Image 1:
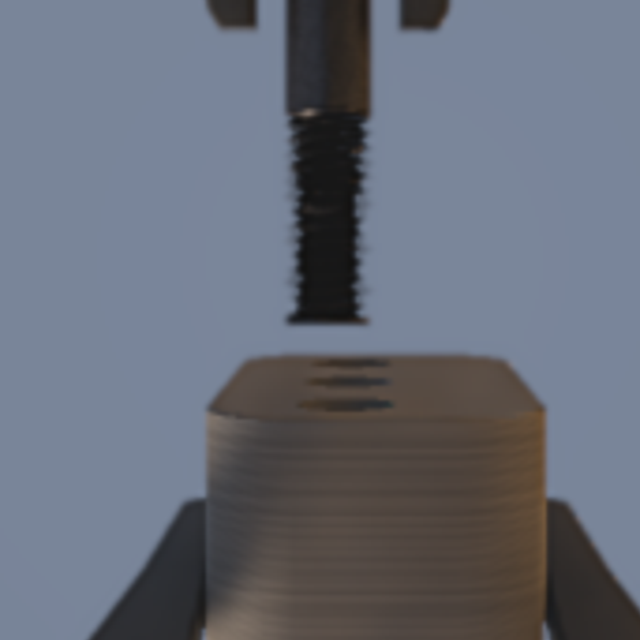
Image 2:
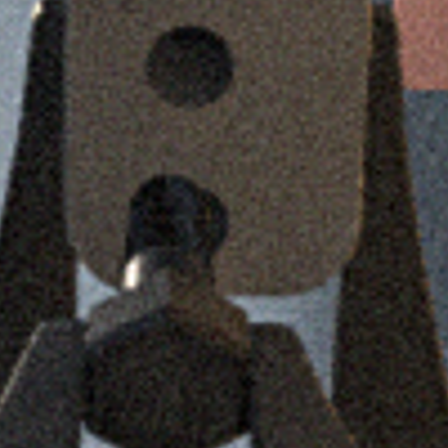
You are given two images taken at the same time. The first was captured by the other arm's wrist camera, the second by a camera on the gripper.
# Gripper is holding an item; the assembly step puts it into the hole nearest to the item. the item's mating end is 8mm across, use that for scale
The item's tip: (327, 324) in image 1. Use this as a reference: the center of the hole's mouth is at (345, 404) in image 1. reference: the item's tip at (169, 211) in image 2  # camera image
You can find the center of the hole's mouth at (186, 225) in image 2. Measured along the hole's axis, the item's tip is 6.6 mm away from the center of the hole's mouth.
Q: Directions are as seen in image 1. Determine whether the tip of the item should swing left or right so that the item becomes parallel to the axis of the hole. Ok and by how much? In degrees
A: 0°
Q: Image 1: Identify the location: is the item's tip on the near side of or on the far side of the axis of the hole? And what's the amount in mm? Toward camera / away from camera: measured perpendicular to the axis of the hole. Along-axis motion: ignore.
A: Far side, 4.3 mm
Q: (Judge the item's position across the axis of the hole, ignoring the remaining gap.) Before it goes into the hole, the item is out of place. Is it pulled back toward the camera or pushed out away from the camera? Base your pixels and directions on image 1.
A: Pushed out
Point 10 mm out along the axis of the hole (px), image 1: (345, 288)
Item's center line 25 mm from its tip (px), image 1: (328, 42)
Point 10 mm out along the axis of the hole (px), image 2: (186, 267)
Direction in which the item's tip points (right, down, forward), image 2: [0.00, -0.26, 0.96]
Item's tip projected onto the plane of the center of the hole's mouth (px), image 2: (170, 185)
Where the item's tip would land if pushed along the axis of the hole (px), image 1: (327, 398)
